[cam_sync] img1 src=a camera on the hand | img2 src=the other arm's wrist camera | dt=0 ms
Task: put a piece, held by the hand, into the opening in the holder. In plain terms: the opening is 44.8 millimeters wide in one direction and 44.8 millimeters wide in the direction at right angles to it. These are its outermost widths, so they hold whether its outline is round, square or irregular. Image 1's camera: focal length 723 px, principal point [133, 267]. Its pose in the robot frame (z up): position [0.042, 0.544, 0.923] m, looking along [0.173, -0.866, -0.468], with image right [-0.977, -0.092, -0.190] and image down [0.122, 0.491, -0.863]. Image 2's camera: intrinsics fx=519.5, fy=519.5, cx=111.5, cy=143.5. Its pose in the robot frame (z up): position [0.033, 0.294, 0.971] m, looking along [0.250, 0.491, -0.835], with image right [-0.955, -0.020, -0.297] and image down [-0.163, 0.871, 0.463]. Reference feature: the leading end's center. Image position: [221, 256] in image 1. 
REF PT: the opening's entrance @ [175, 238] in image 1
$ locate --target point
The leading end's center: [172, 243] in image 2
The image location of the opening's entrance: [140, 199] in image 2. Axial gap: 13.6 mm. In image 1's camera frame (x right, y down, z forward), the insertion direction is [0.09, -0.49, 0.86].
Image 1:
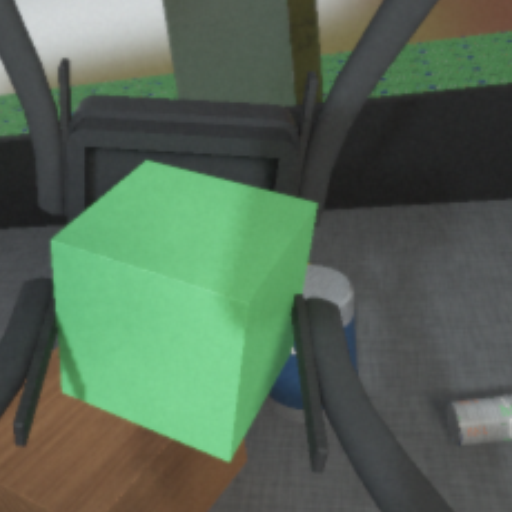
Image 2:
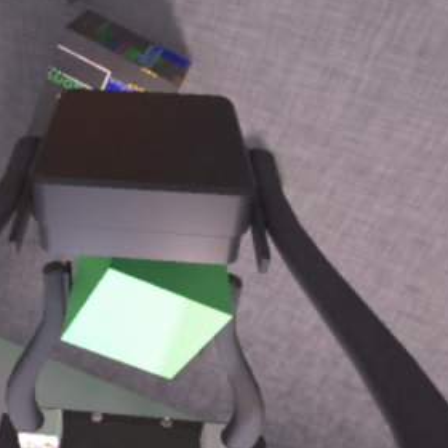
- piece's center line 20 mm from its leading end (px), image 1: [182, 304]

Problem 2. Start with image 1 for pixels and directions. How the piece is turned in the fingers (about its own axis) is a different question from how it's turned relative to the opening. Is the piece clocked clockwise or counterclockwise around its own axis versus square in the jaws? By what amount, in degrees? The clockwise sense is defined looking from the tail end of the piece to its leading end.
counterclockwise, 1.1 degrees

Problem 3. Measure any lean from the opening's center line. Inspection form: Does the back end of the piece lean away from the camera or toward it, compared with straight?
The back end leans 4.3° away from the camera.

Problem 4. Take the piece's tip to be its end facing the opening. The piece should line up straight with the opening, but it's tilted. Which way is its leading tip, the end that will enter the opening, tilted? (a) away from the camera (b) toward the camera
b
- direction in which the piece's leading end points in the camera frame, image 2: [0.41, -0.73, -0.55]
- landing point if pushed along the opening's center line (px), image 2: [176, 207]

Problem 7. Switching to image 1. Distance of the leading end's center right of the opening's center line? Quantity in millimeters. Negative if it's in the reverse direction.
+10.9

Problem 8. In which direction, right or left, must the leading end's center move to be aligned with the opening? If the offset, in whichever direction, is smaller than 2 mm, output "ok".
left
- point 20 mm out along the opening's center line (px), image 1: [171, 280]
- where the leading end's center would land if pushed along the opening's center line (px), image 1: [220, 229]
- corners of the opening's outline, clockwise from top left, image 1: [84, 146], [279, 158], [256, 321], [85, 308]
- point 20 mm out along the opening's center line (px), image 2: [137, 249]

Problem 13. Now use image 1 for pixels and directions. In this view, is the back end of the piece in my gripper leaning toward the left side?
Yes

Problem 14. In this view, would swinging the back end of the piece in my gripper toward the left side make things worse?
Yes

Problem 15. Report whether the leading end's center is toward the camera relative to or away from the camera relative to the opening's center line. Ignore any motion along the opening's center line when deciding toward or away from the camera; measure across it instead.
toward

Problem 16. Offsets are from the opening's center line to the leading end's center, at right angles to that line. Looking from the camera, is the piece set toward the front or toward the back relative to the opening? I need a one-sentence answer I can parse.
It is set toward the front.
